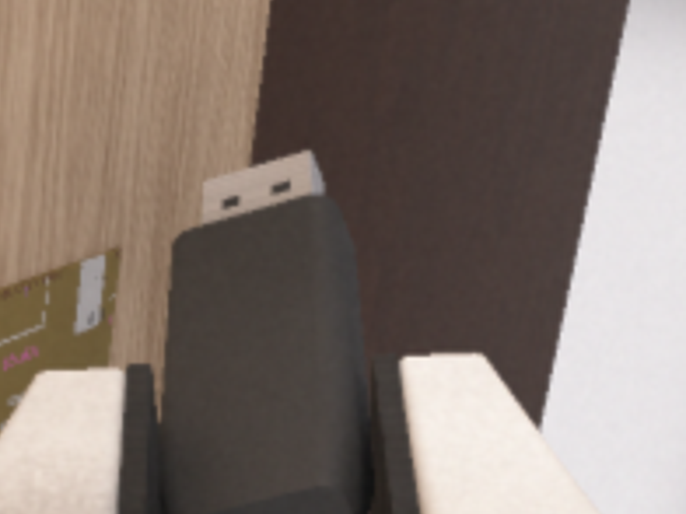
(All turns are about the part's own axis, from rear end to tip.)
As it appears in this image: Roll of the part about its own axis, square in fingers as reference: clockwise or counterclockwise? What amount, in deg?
18° counterclockwise
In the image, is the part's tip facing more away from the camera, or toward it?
away
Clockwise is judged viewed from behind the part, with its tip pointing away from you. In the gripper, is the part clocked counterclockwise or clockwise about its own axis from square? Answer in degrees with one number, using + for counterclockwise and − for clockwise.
18
